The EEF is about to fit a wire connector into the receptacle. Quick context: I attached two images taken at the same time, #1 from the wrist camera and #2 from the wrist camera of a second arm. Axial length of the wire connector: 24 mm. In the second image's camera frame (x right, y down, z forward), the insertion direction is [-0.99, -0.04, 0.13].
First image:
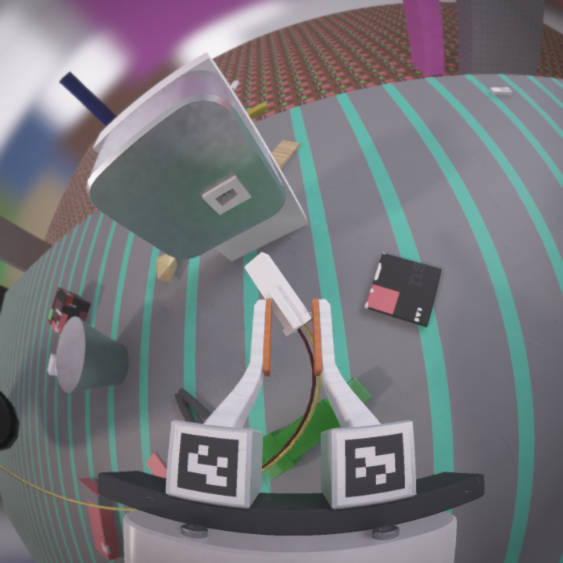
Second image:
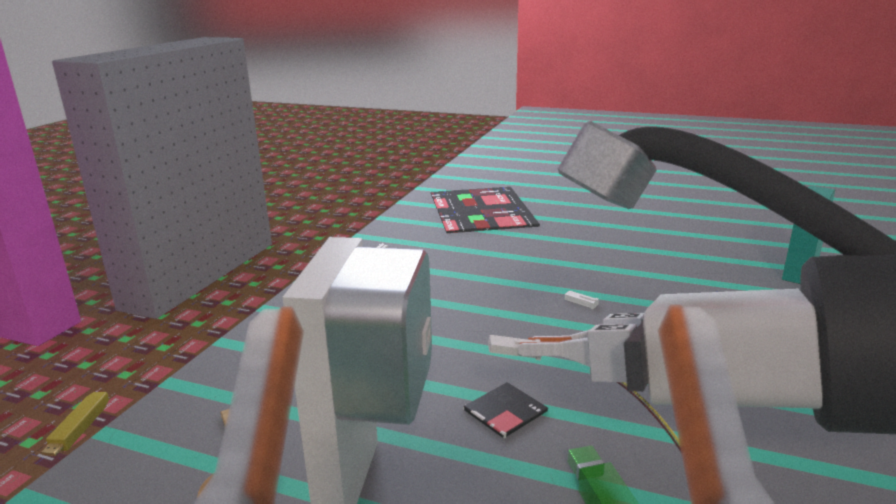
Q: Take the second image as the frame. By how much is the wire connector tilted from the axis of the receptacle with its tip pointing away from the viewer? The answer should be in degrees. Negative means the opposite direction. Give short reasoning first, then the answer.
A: If it were straight, the wire connector would be seen about 87° from end-on
It's seen about 105° from end-on
Its tail end leans 105 - 87 = 18° away from the viewer, so its tip points toward the viewer
Answer: -18
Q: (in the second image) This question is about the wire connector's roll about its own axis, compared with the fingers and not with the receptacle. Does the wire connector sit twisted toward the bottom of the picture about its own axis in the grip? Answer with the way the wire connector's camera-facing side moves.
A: yes
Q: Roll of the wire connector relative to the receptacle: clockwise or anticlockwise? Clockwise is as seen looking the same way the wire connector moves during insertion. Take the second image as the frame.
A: anticlockwise
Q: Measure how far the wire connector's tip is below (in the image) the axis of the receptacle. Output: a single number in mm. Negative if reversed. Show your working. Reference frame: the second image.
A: Tip at (489, 343), receptacle at (428, 335)
Gap along the axis ≈ 26.9 mm
Pushed straight in, it lands at (430, 340)
Its miss has a component of 4.2 px toward the bottom of the picture
Scale that way ≈ 2.25 px/mm
Offset = 4.2 / 2.25 = 1.9 mm
Answer: +1.9
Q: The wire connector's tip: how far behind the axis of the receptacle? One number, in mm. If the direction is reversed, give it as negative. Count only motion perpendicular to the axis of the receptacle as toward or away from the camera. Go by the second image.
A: +4.6
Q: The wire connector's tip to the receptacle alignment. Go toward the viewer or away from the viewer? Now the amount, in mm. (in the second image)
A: toward, 4.6 mm
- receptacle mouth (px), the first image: (227, 197)
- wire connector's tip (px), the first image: (256, 260)
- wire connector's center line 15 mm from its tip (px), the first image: (283, 301)
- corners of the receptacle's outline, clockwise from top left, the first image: (215, 198), (232, 188), (239, 196), (222, 206)
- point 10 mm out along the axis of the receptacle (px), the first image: (231, 217)
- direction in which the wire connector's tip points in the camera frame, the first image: [-0.54, -0.78, 0.30]
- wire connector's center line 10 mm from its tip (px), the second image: (510, 346)
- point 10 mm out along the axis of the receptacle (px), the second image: (451, 337)
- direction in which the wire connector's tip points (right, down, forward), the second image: [-0.97, -0.15, -0.18]
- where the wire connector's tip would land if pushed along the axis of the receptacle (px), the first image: (239, 200)
